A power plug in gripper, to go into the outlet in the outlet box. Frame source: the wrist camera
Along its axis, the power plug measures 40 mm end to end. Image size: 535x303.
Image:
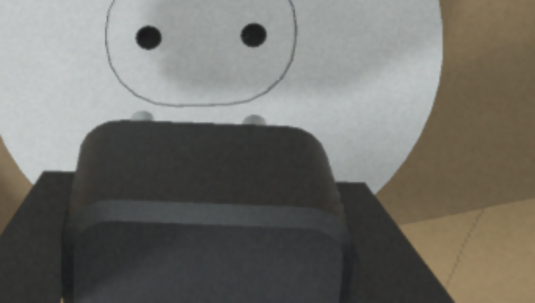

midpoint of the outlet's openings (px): (201, 36)
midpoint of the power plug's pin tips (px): (198, 122)
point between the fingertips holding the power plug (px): (202, 196)
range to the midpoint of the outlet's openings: 15.4 cm
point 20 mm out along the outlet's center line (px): (209, 85)
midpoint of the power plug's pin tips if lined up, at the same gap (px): (205, 63)
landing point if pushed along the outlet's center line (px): (194, 91)
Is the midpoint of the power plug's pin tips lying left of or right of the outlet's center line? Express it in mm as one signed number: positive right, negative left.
-2.8
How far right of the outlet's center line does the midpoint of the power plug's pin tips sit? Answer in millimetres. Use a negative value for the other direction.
-2.8
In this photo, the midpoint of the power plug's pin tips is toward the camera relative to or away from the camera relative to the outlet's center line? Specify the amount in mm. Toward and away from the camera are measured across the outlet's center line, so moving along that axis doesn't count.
away, 10.5 mm
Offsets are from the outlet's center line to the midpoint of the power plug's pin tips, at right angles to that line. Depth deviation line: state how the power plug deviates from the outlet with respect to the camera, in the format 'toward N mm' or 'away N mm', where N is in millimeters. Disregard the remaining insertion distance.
away 10.5 mm
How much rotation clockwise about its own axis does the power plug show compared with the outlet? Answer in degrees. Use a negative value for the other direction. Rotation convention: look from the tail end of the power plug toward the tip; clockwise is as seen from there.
3
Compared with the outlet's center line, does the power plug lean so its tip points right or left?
right
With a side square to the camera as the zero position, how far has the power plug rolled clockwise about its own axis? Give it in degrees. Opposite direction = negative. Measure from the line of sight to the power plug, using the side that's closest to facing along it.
5
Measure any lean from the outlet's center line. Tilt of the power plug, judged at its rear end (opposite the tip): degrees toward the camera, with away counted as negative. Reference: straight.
-2°
